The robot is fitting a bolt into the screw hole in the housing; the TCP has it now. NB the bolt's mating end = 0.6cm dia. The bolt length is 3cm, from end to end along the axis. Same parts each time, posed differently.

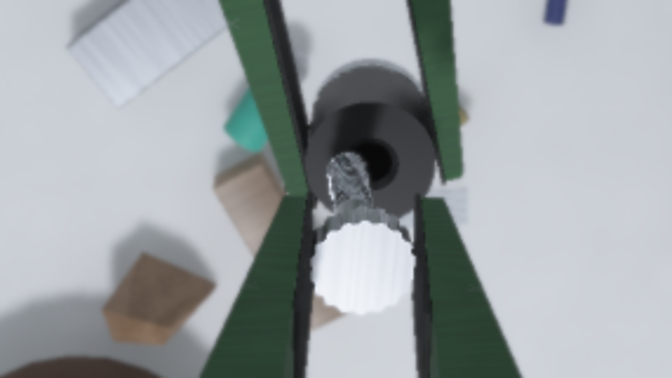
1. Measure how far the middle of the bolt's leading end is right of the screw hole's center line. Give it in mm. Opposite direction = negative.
-3.6

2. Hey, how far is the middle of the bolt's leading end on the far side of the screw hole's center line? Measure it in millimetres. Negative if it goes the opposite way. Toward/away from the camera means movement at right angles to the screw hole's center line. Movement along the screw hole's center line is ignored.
+0.2

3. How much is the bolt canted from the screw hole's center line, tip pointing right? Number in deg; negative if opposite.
-5
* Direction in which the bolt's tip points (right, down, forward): [-0.08, -0.50, 0.86]

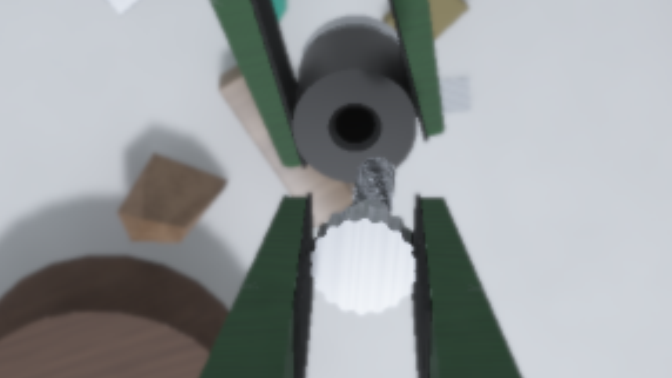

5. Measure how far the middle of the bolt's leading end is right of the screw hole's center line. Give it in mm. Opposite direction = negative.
+3.4

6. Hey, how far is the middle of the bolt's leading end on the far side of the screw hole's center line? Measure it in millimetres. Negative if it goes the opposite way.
+1.5

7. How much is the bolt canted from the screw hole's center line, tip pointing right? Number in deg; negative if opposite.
+4
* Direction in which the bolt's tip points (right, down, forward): [0.07, -0.47, 0.88]

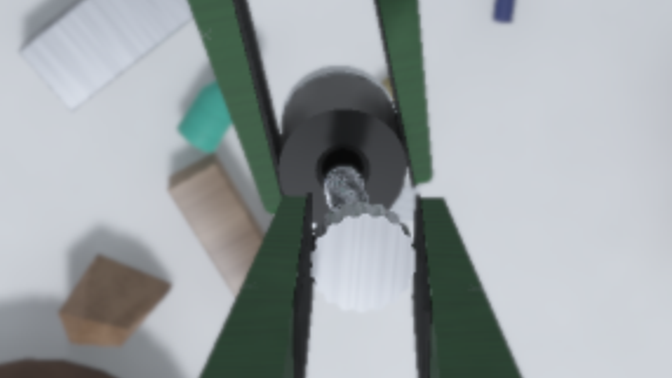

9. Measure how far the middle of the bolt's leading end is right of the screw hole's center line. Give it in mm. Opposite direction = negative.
-0.1

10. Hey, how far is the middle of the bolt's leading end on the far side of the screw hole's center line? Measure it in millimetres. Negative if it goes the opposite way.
+0.2

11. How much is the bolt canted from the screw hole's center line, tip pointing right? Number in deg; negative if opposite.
-3
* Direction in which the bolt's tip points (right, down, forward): [-0.10, -0.41, 0.91]

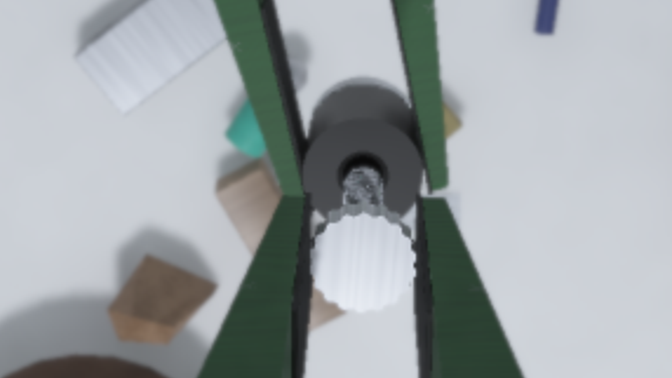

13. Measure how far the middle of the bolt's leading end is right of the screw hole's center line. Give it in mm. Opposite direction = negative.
+0.1

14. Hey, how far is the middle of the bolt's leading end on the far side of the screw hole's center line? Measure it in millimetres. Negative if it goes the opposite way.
-4.7

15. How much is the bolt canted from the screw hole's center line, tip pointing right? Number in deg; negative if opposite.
0
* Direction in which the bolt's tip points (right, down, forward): [0.01, -0.40, 0.92]

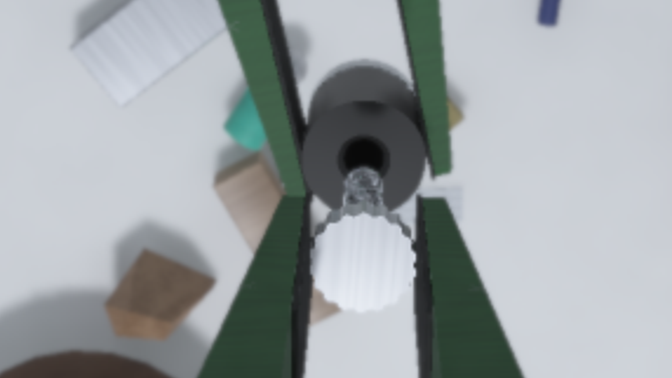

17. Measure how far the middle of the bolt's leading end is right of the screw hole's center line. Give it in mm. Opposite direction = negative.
0.0

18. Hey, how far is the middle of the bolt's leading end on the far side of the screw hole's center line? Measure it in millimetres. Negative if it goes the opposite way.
0.0

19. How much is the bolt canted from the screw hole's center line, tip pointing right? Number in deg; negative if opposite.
0
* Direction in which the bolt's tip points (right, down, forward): [0.01, -0.40, 0.92]

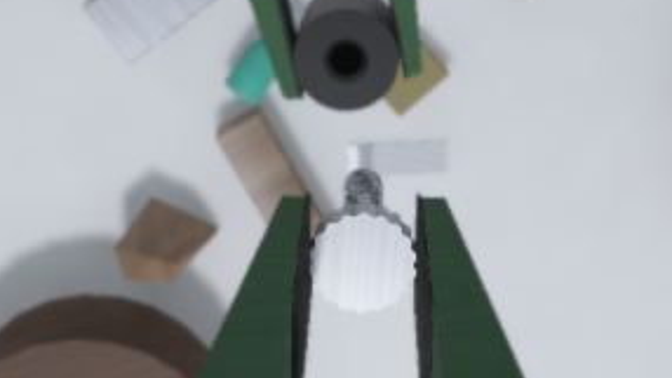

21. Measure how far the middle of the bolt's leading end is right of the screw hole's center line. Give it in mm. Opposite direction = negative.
+3.7

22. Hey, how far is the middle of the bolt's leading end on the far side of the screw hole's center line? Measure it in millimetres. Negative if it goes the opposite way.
+4.4

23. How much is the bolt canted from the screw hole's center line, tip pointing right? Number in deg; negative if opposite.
0
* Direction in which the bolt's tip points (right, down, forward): [0.01, -0.40, 0.92]

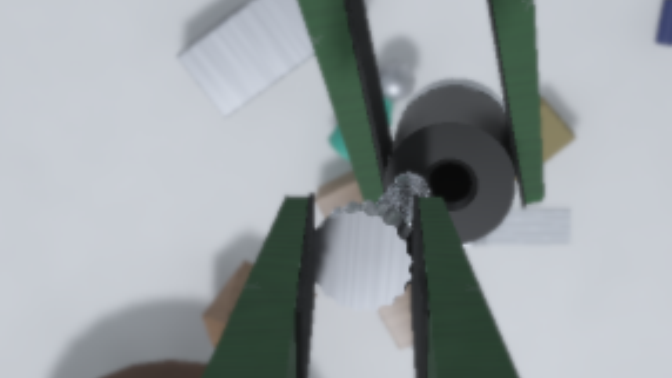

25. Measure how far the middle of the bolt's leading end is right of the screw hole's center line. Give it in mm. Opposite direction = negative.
-5.8

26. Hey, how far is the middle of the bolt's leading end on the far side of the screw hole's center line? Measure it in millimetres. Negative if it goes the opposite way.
+1.6

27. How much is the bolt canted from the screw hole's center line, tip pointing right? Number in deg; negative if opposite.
+9
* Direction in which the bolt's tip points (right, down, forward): [0.26, -0.36, 0.89]

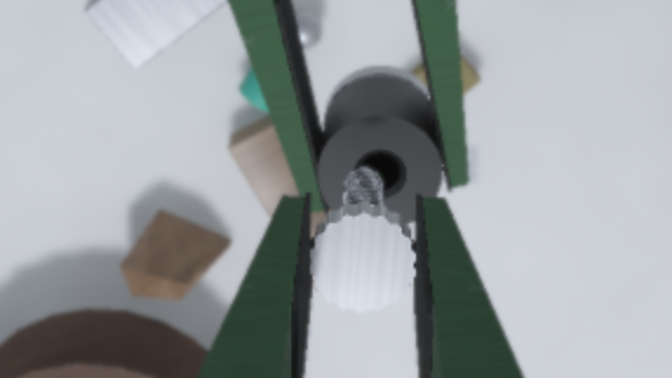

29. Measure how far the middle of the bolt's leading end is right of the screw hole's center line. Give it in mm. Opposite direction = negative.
-2.6

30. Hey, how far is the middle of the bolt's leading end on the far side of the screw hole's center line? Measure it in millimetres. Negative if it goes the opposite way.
-2.5

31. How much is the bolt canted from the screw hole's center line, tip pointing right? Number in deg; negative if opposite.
-1
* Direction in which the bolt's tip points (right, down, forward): [0.01, -0.40, 0.92]
